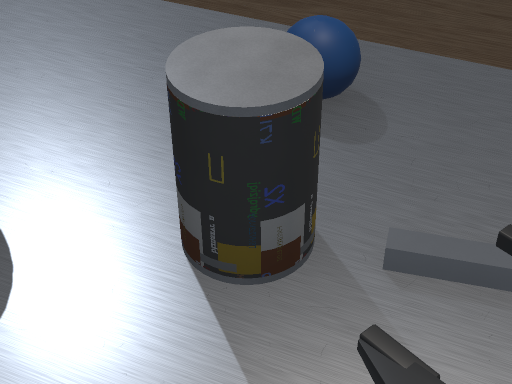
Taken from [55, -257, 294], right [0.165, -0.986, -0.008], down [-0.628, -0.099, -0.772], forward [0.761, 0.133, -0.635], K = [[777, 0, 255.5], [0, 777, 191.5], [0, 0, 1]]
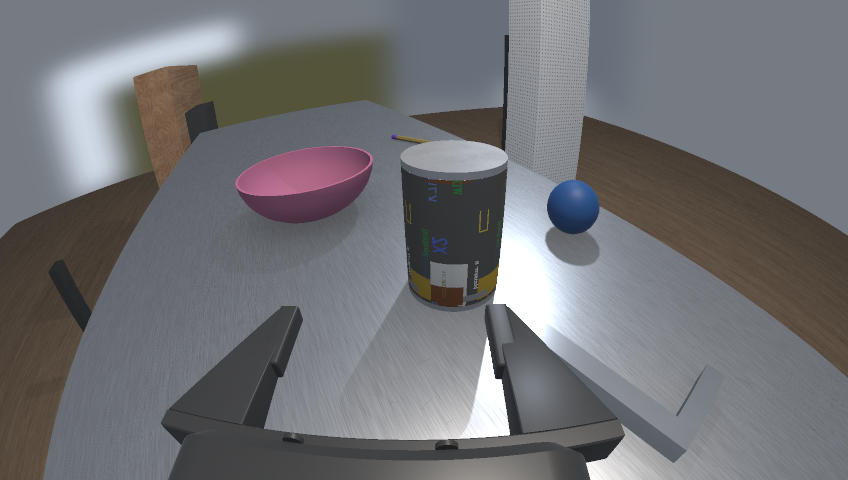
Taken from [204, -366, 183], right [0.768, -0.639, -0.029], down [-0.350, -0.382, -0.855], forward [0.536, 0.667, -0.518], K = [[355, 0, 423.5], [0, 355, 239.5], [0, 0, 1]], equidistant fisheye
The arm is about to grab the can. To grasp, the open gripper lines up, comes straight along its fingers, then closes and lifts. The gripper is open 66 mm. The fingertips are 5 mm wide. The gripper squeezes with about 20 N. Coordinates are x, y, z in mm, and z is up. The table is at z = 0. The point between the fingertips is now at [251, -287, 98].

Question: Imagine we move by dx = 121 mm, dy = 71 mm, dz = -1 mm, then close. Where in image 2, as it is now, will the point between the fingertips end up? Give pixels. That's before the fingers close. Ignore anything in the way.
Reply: [477, 176]

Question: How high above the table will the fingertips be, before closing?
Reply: 97 mm

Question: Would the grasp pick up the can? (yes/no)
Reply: no
